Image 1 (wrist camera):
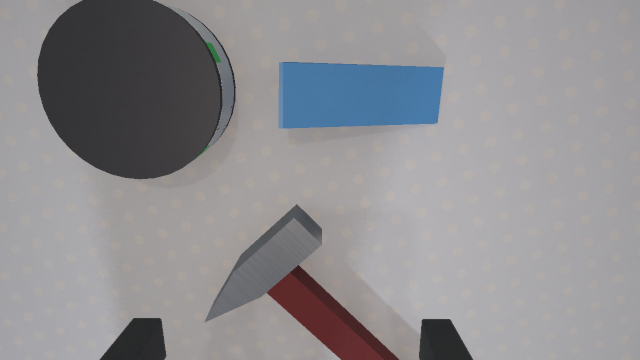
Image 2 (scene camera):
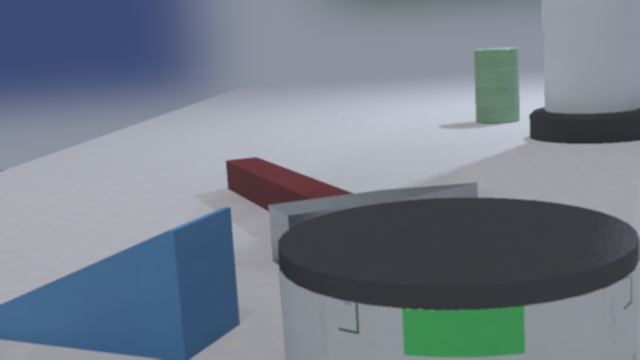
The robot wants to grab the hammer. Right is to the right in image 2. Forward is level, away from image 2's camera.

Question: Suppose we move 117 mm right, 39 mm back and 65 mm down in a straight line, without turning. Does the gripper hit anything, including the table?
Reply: No.
